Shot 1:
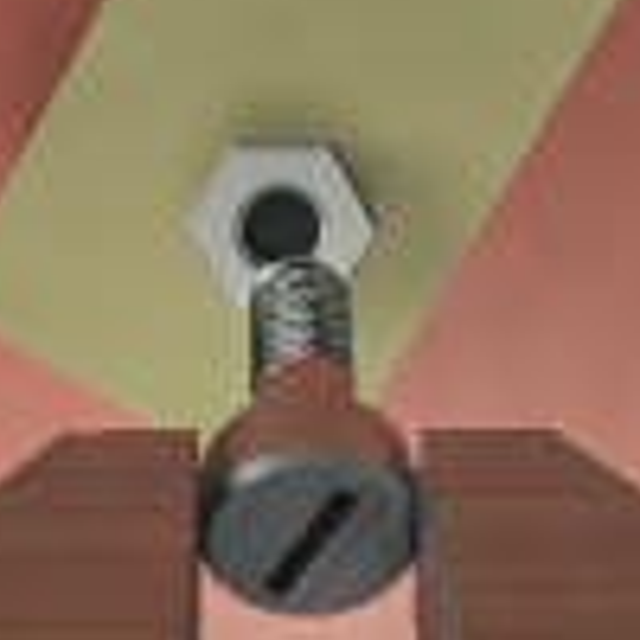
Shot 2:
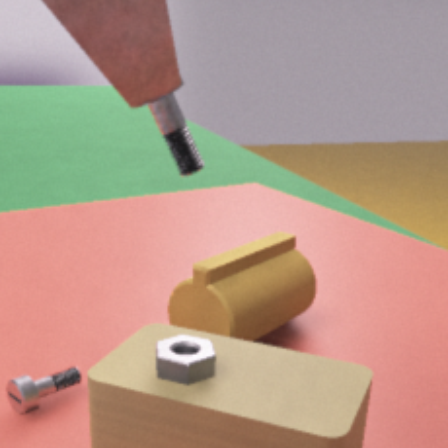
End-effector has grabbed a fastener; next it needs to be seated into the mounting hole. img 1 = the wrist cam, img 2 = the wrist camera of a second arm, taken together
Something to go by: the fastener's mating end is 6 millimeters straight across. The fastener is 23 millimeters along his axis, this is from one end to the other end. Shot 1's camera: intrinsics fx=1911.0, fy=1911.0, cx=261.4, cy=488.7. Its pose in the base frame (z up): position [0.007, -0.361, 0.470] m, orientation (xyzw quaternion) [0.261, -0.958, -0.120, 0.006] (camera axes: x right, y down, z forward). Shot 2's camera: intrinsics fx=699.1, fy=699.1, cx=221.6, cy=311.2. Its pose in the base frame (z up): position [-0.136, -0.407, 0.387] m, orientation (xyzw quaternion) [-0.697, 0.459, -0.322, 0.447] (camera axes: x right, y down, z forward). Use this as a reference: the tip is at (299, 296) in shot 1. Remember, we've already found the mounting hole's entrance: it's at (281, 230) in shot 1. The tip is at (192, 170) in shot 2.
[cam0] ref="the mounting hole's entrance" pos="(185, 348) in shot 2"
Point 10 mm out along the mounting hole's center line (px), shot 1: (276, 243)
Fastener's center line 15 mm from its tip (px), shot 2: (163, 105)
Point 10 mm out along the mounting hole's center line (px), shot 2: (186, 310)
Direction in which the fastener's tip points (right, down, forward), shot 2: [0.39, 0.80, 0.47]
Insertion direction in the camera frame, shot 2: [-0.04, 0.92, 0.39]
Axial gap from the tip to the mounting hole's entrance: 44 mm
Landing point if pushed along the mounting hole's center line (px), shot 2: (188, 353)
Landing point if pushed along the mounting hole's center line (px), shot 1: (316, 224)
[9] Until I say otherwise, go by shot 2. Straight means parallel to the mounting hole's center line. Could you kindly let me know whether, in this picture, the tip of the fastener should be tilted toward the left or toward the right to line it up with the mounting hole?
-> The tip should be tilted toward the left.
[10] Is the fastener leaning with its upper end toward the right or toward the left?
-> Its upper end is leaning toward the left.
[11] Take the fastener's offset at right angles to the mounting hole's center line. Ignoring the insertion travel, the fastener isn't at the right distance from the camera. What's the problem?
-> It's too close to the camera.
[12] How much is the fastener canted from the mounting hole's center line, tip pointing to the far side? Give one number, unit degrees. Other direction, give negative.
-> 6
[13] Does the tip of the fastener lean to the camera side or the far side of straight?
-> It leans to the far side, by 6°.
